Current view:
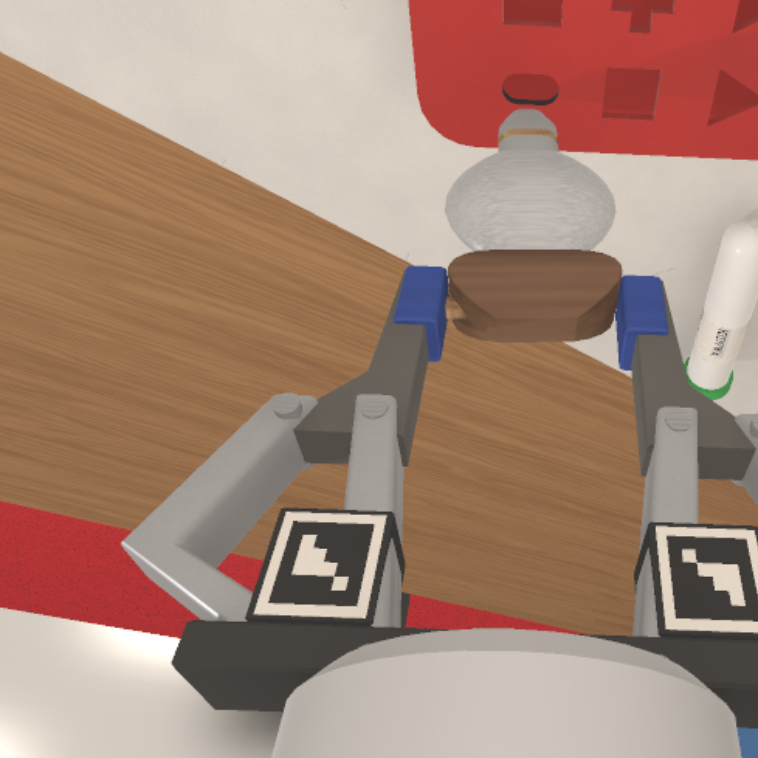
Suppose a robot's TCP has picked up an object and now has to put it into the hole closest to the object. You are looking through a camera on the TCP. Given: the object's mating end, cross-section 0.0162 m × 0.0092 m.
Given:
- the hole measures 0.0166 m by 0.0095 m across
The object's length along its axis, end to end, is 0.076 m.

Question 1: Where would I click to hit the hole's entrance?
[530, 89]
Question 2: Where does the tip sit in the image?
[527, 117]
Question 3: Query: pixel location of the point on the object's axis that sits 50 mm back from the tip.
[532, 243]
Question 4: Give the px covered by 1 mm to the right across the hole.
3.5
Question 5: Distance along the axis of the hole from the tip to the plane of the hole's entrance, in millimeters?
9.3 mm
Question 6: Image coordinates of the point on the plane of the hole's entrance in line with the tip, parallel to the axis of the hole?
[528, 101]
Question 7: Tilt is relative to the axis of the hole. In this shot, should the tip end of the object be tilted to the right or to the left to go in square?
It should be tilted to the right.
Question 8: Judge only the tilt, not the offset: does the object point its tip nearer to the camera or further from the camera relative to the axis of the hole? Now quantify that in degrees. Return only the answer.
Nearer, 6 degrees
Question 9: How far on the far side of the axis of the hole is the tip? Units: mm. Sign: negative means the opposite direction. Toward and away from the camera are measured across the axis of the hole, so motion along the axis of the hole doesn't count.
3.7
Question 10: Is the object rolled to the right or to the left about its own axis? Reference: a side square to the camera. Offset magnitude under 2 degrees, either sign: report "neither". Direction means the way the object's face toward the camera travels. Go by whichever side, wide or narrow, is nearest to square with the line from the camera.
Right
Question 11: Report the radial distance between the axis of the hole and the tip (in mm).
3.7 mm
